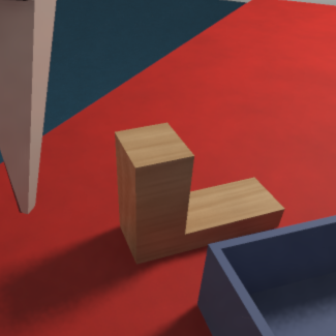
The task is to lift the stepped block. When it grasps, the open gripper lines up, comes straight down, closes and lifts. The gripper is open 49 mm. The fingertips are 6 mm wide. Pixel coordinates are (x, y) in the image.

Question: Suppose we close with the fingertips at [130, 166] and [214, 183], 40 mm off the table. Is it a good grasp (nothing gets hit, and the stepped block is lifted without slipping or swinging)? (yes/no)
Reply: no
